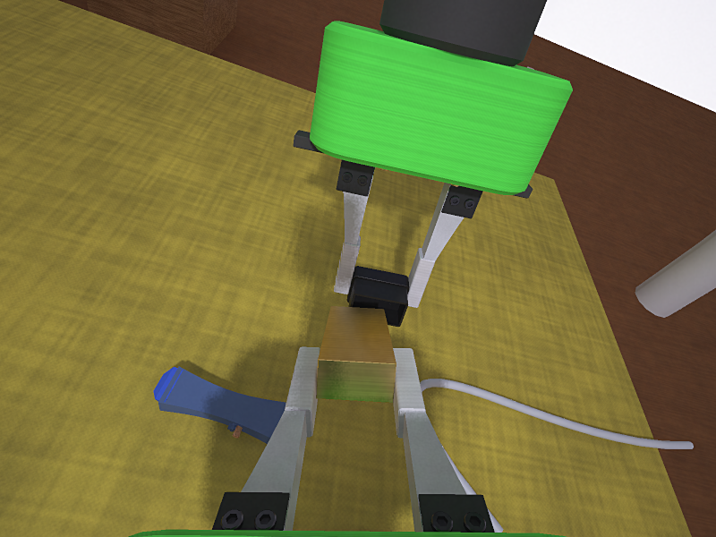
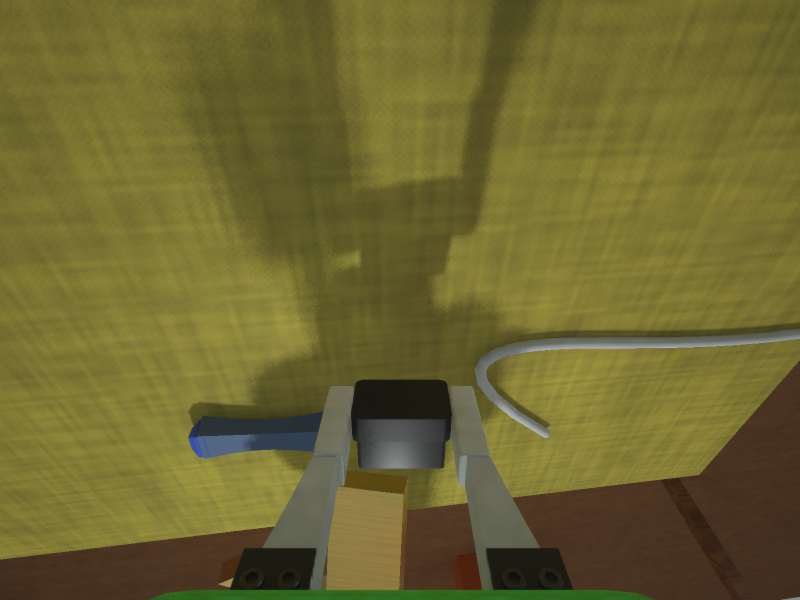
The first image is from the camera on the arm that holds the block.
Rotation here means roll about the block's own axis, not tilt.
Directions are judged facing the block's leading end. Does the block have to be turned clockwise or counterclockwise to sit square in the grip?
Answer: clockwise
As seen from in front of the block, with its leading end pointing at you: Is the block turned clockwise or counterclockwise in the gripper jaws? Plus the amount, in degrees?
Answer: counterclockwise, 3°
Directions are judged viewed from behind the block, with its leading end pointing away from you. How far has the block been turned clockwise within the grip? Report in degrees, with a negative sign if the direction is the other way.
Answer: 3
